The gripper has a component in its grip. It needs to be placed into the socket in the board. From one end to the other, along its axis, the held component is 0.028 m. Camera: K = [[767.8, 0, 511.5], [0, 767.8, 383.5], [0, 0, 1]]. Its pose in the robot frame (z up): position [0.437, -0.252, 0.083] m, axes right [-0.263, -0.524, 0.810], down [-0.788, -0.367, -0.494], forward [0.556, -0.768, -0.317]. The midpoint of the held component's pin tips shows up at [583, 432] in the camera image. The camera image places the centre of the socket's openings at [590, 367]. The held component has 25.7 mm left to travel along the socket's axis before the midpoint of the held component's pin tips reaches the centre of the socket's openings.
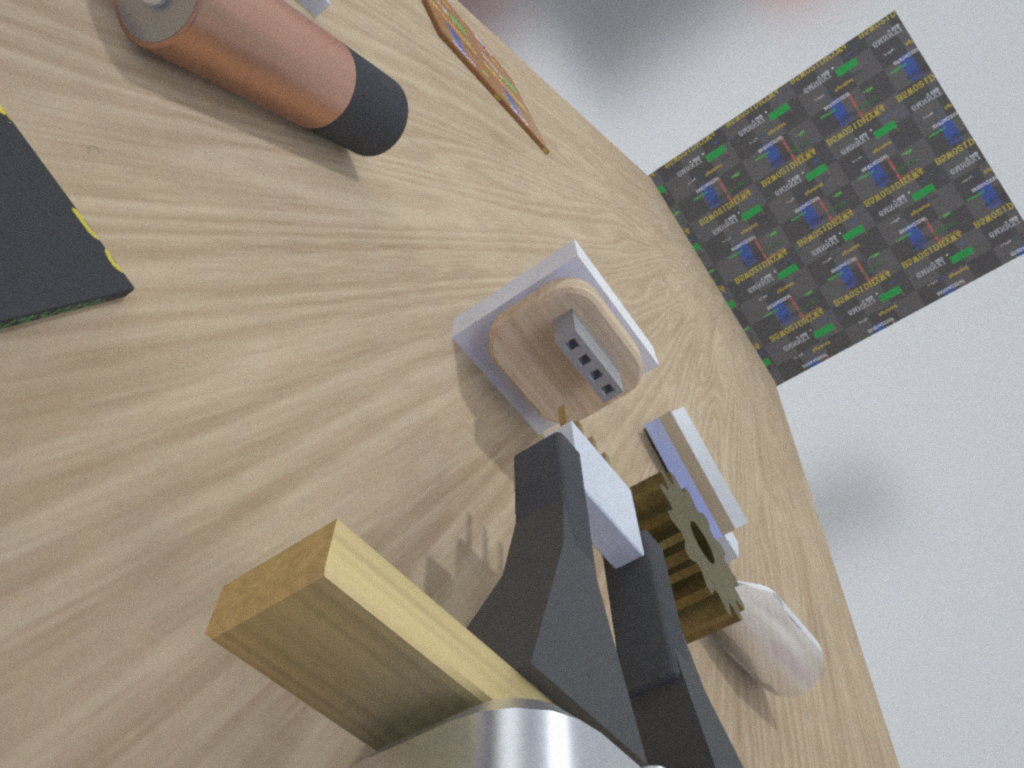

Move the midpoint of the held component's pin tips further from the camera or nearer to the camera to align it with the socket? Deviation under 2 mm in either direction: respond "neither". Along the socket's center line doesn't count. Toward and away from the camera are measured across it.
neither
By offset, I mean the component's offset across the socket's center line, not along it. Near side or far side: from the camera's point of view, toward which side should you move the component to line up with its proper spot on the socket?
Far side
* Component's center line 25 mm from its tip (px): [596, 518]
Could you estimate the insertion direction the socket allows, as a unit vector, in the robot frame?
[0.90, -0.43, 0.00]
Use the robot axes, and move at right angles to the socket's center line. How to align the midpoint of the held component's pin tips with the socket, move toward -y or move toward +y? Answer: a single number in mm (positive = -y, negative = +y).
2.6
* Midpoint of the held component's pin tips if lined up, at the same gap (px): [602, 435]
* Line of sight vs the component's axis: 38 degrees
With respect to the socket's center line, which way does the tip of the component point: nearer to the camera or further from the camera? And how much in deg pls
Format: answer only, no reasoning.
0 degrees
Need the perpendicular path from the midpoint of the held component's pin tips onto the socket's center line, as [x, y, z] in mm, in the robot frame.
[-1.2, -2.6, 2.7]
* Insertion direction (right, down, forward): [-0.01, -0.55, 0.83]
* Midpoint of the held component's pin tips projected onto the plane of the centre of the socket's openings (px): [573, 365]
